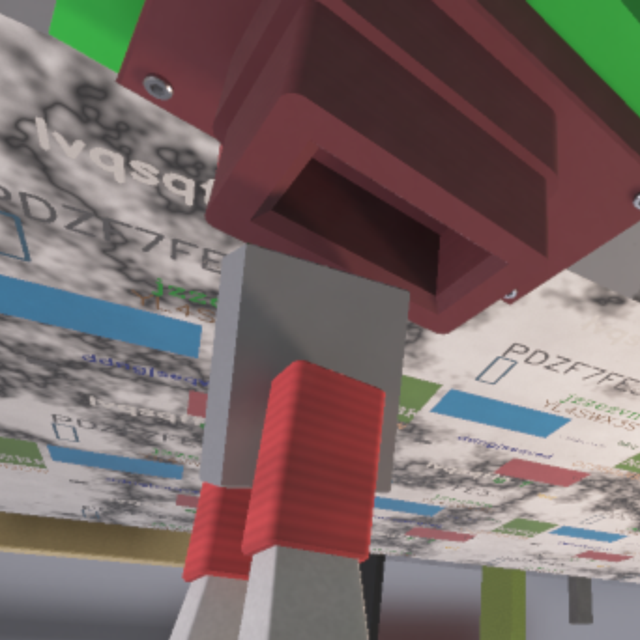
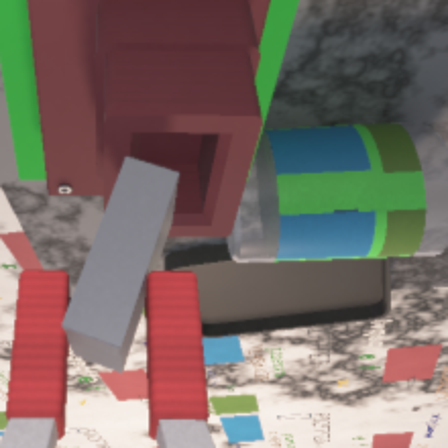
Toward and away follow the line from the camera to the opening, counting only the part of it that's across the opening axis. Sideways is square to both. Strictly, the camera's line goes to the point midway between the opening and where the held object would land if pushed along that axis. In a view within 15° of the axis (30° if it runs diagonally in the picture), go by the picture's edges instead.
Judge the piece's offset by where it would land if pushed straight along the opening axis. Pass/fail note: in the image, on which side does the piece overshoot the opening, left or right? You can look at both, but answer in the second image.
Left
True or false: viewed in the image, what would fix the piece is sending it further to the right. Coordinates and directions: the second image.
True
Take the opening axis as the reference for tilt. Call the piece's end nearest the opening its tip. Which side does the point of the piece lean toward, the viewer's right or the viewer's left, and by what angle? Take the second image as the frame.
The viewer's right, 21°
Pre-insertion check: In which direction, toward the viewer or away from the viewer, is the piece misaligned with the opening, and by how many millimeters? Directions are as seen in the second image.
Toward the viewer, 7.4 mm
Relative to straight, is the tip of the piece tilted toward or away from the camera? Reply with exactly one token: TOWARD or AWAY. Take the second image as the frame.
TOWARD
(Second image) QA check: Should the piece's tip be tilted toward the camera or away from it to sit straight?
The tip should be tilted 9° away from the camera.
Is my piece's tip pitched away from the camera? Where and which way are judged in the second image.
No.
